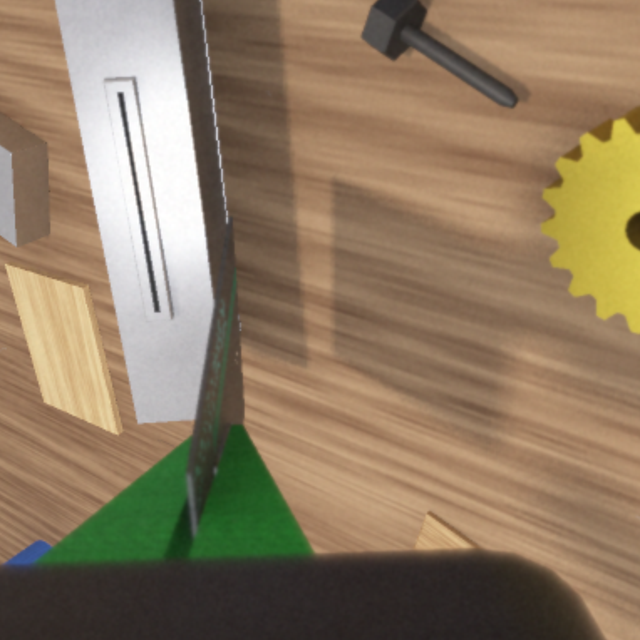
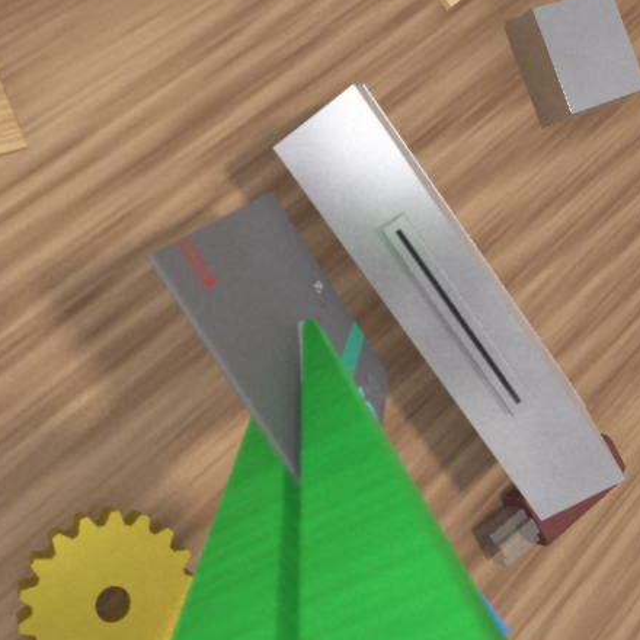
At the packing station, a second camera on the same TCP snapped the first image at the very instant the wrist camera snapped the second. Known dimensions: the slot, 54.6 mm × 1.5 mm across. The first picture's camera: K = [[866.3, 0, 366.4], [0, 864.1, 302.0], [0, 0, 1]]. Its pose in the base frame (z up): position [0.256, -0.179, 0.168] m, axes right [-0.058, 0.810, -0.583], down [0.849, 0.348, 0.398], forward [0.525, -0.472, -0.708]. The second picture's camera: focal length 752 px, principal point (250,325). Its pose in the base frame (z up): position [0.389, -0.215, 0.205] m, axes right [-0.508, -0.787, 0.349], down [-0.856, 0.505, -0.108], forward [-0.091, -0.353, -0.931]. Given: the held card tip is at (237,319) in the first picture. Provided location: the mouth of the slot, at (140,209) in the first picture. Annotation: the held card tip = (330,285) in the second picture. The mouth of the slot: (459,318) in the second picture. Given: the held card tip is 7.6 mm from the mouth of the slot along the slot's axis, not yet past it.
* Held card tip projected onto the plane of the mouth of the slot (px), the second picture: (332,278)
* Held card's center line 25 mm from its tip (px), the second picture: (316,310)
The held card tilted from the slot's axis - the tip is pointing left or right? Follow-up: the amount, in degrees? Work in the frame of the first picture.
1° left
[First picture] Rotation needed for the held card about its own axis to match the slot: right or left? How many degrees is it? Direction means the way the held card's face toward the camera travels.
3° left
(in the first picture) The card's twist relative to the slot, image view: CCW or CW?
CW
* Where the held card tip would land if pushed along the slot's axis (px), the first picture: (239,304)
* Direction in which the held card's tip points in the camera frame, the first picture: [-0.07, -0.50, 0.86]
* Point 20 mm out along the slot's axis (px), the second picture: (465,343)
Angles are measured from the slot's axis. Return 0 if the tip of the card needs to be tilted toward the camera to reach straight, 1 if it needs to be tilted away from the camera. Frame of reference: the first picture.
1
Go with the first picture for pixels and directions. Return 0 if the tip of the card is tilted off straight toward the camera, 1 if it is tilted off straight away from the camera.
0
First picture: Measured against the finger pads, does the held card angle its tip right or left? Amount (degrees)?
0°
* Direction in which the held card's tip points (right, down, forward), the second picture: [0.22, -0.27, 0.94]
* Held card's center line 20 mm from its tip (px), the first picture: (231,366)
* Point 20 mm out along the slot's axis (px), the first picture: (124,244)
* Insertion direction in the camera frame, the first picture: [-0.07, -0.46, 0.88]
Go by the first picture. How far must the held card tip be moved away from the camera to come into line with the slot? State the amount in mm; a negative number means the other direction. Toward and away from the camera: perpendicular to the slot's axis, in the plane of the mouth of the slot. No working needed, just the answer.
-17.6
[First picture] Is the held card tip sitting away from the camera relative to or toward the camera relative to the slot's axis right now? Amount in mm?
17.6 mm away
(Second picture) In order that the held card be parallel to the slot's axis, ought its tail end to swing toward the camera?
No
